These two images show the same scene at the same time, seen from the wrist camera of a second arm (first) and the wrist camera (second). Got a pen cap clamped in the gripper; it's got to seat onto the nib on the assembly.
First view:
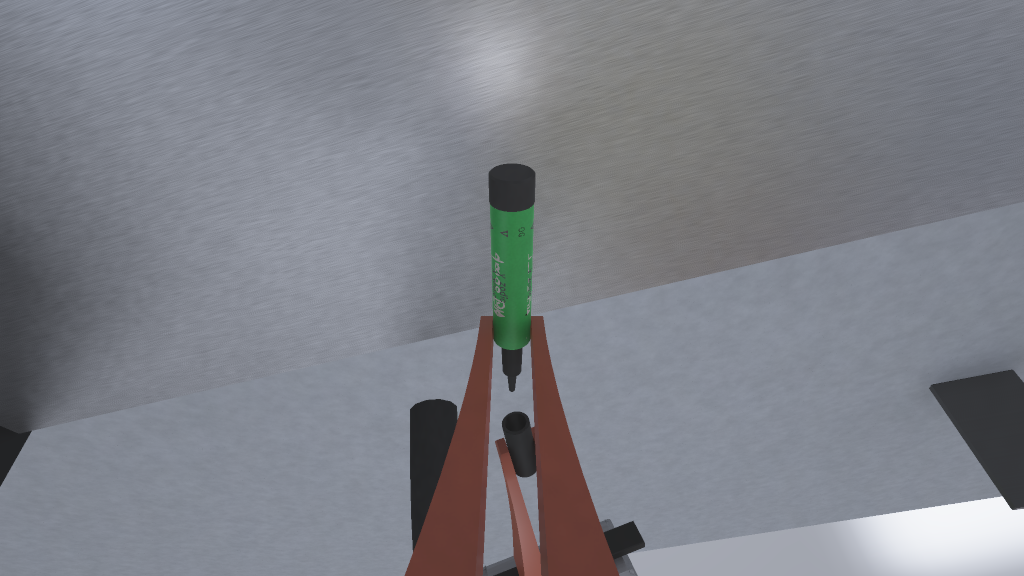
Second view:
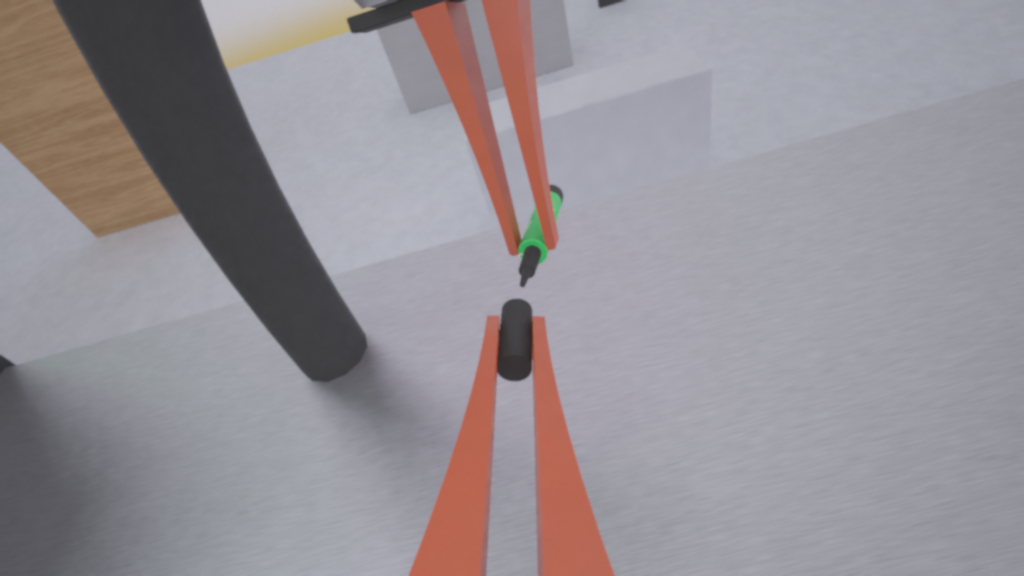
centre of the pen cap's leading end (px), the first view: [515, 422]
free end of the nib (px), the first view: [511, 389]
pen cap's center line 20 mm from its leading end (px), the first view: [521, 449]
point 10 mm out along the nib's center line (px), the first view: [511, 406]
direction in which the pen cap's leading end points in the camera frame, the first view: [-0.15, -0.77, -0.62]
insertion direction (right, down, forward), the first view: [0.00, -0.81, -0.59]
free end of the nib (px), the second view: [522, 284]
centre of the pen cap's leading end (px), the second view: [517, 310]
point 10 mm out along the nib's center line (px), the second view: [518, 298]
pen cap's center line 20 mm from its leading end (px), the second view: [515, 343]
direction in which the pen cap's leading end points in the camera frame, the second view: [0.04, -0.56, 0.83]
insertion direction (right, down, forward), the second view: [0.19, -0.54, 0.82]
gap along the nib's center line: 19.8 mm
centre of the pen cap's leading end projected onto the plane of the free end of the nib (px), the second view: [525, 283]
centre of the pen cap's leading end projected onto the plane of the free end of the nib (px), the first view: [515, 390]

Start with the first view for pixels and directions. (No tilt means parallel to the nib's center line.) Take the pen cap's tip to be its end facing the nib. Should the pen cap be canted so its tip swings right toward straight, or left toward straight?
Right

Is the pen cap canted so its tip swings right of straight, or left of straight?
Left

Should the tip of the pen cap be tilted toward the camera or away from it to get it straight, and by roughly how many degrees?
Away from the camera, 2.6°

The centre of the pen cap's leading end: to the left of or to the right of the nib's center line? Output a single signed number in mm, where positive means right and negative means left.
+1.5

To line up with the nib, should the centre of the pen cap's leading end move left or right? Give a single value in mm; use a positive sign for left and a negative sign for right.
+1.5
